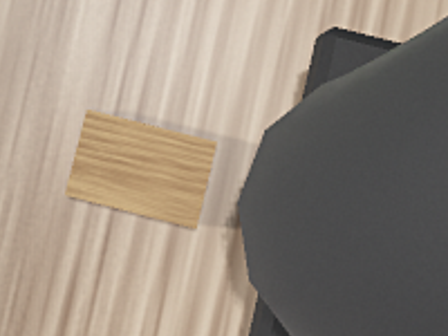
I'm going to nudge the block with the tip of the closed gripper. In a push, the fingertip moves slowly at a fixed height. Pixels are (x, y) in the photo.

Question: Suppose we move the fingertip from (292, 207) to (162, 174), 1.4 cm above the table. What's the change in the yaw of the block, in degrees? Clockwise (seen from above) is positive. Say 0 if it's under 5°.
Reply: 0
